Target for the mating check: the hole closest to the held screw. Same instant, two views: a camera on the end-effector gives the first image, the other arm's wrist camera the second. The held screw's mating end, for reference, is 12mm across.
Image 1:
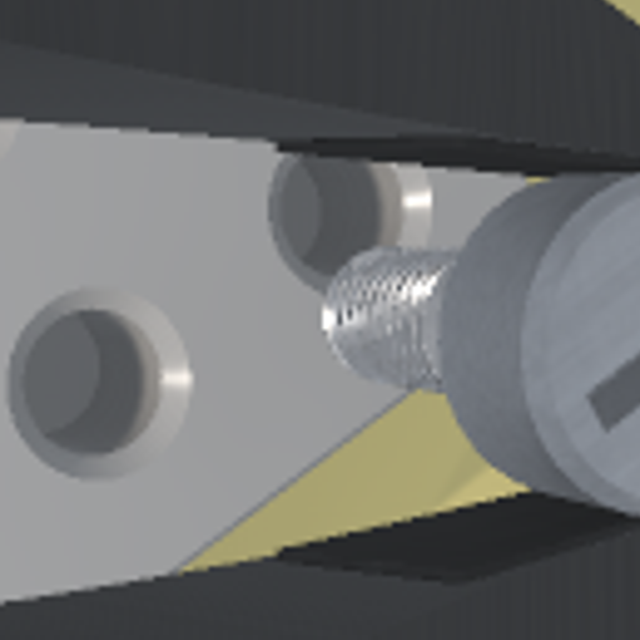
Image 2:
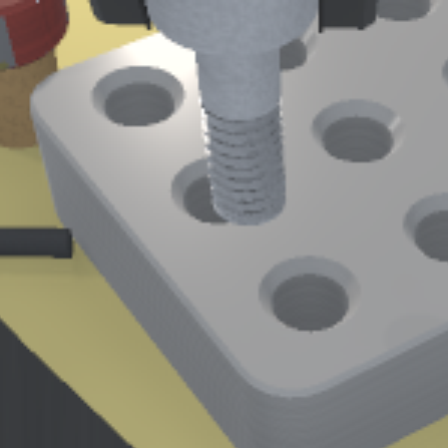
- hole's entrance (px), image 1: (352, 208)
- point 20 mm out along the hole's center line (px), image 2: (309, 190)
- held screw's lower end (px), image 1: (382, 314)
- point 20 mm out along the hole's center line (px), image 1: (453, 204)
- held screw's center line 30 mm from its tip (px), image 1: (571, 334)
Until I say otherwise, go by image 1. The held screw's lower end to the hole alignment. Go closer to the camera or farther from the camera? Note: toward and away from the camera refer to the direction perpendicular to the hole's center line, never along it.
farther
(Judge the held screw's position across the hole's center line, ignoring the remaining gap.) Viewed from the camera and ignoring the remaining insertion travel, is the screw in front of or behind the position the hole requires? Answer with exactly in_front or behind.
in_front
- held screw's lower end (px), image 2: (249, 201)
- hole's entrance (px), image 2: (310, 293)
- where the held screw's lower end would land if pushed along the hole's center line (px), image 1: (313, 308)
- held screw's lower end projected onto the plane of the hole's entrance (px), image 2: (254, 275)
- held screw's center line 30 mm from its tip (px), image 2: (233, 10)
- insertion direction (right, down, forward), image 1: [-0.60, 0.00, 0.80]
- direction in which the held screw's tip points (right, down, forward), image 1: [-0.60, -0.01, 0.80]
